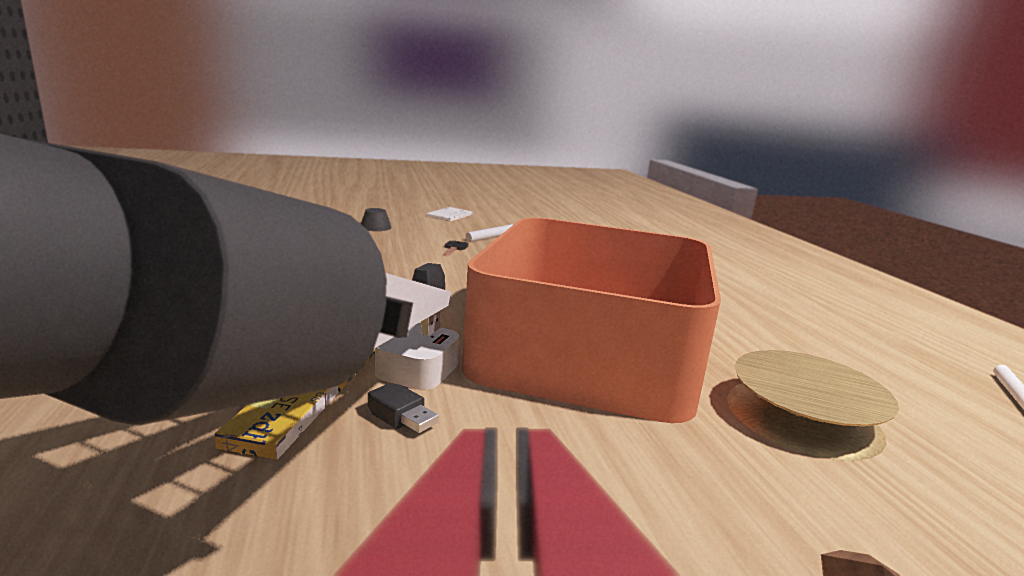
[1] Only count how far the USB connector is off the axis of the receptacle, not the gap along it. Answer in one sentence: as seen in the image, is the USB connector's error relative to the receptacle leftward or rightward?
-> Its error is leftward.
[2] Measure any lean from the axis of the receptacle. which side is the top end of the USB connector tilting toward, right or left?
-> left
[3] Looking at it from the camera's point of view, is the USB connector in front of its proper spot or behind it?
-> front
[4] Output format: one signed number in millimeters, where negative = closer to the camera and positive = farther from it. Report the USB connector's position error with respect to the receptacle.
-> -9.3
